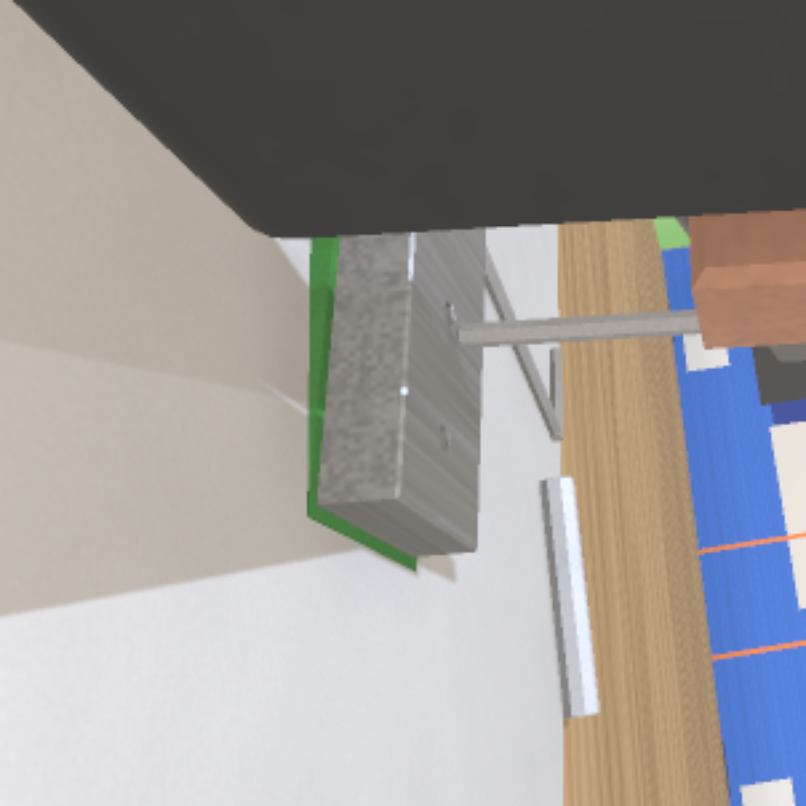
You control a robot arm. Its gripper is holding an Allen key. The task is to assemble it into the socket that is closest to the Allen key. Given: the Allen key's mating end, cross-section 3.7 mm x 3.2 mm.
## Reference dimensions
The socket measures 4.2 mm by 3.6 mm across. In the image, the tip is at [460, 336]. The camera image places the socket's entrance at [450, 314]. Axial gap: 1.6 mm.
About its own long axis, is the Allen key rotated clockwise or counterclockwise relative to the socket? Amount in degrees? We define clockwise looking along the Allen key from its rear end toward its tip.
Hard to tell from this view: somewhere between 16° clockwise and 34° counterclockwise. I'd look again from closer, or from another side.
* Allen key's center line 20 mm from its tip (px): [597, 327]
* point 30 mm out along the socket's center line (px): [653, 298]
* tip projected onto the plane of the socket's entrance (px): [449, 336]
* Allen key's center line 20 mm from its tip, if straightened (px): [597, 325]
